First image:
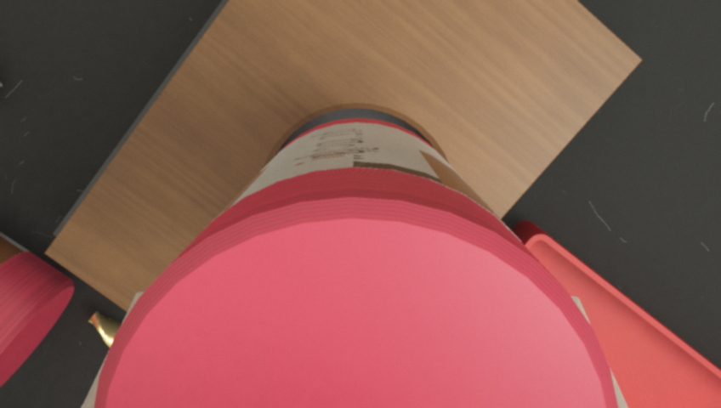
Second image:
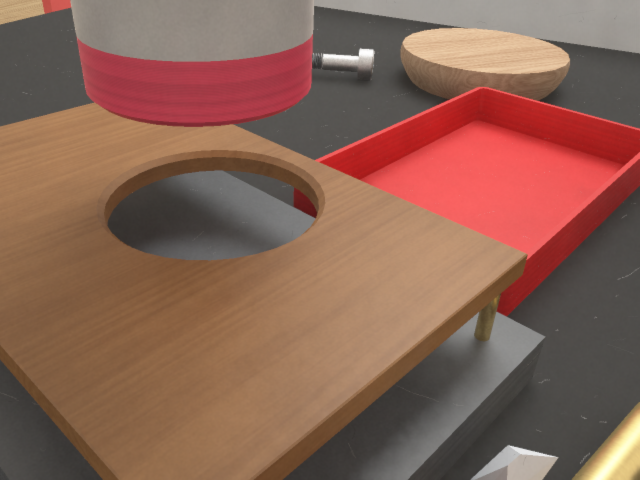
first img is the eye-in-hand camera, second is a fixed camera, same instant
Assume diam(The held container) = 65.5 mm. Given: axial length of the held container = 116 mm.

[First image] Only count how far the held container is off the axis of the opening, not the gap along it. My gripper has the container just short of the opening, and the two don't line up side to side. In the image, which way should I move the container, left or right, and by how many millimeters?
Left, 0.7 mm

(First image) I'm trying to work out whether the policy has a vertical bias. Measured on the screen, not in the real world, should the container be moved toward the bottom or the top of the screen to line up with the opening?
Bottom

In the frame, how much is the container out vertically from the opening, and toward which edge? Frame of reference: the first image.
1.8 mm, toward the top edge

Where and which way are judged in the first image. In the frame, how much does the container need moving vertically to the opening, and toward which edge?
1.8 mm, toward the bottom edge
